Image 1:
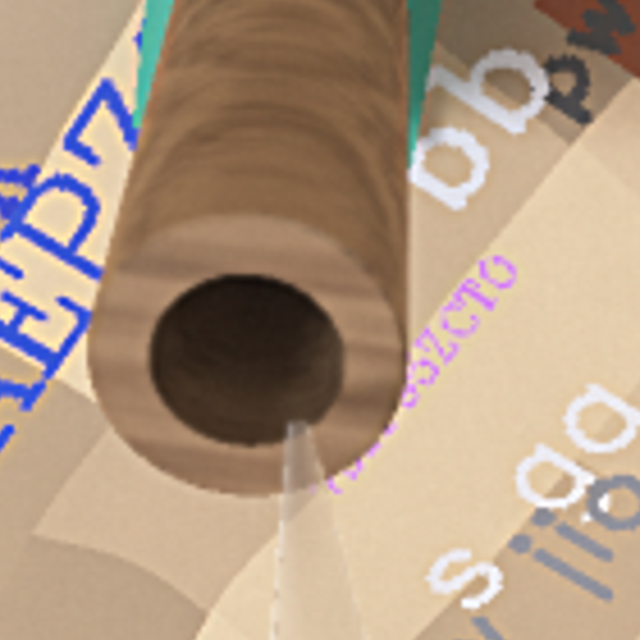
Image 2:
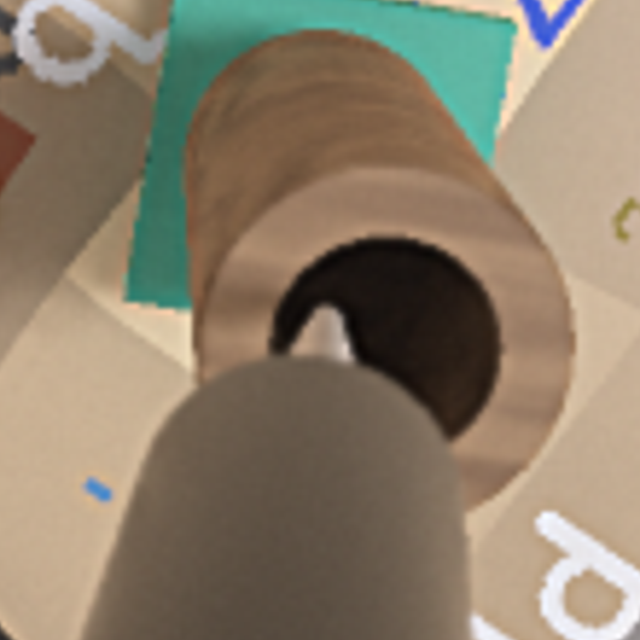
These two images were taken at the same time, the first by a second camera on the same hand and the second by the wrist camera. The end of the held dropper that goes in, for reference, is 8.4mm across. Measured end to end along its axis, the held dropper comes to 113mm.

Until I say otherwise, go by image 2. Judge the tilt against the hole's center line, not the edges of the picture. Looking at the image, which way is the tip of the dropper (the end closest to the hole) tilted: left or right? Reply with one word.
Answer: right

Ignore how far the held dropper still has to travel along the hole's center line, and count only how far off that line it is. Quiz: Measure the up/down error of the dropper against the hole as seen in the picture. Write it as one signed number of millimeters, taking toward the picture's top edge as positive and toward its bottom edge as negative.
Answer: +3.0 mm

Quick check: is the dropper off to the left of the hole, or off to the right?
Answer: It's off to the left.
